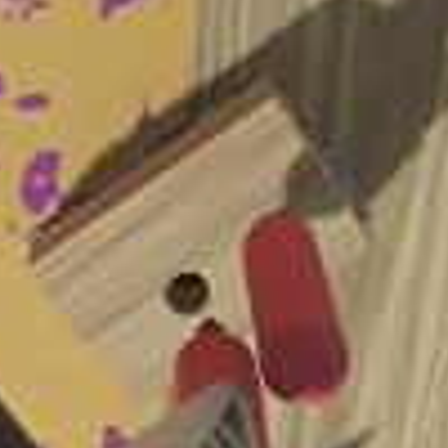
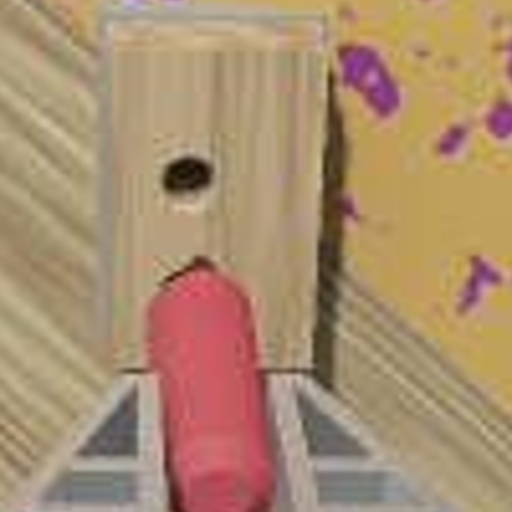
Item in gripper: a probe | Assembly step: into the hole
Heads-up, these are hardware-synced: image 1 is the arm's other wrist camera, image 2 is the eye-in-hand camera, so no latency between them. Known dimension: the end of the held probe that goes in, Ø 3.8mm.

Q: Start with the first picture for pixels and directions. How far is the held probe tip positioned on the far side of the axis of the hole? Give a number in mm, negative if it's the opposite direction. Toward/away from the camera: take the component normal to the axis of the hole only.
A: -2.0
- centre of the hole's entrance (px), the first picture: [189, 292]
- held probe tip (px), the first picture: [209, 317]
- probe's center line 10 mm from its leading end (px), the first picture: [212, 351]
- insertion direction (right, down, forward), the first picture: [0.00, -0.48, 0.88]
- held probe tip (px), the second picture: [199, 256]
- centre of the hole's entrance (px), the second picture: [189, 184]
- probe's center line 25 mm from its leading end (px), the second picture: [207, 358]
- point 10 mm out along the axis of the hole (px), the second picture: [192, 216]
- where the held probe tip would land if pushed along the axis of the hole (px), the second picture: [194, 208]
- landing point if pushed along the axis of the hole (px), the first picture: [204, 276]
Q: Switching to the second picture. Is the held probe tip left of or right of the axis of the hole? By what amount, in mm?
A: 0.4 mm right
